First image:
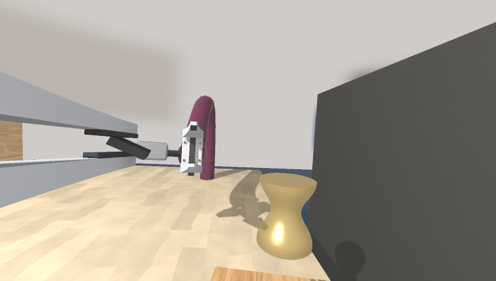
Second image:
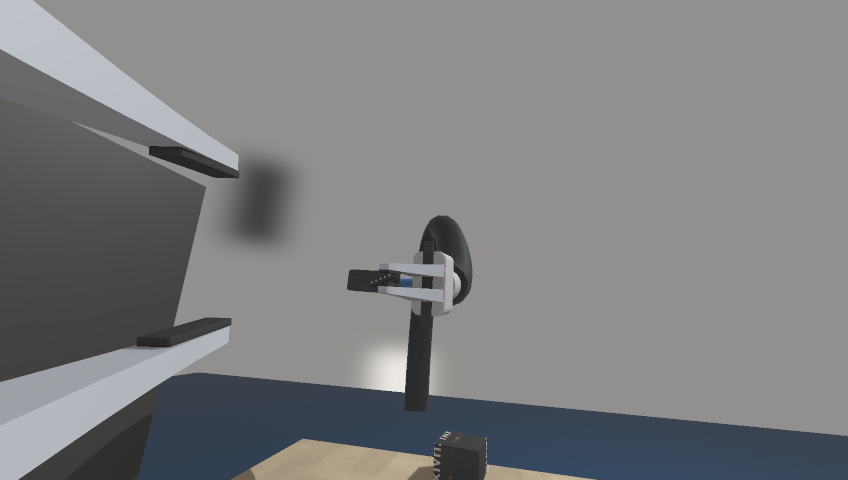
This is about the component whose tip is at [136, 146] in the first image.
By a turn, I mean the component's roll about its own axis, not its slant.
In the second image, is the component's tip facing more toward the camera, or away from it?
toward
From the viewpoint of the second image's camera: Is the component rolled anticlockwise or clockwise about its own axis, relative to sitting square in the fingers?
anticlockwise
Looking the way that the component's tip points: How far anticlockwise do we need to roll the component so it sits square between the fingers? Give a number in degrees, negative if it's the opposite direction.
25
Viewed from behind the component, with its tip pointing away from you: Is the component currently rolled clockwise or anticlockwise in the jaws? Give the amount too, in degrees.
25° clockwise
